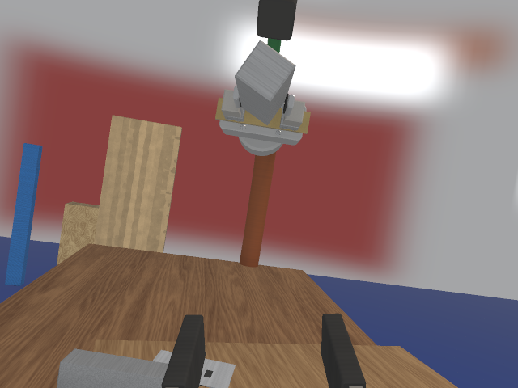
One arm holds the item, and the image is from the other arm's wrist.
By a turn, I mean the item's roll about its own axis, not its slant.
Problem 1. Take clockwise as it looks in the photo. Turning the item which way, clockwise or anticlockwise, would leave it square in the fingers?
anticlockwise
